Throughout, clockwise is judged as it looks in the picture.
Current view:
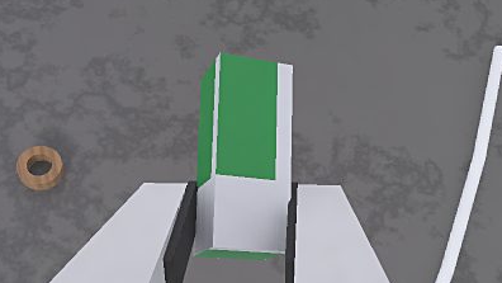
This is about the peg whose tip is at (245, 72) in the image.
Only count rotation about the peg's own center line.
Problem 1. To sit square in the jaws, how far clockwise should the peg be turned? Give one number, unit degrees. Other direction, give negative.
-22

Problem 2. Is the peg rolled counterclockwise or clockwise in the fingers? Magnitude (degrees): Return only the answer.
22 deg clockwise
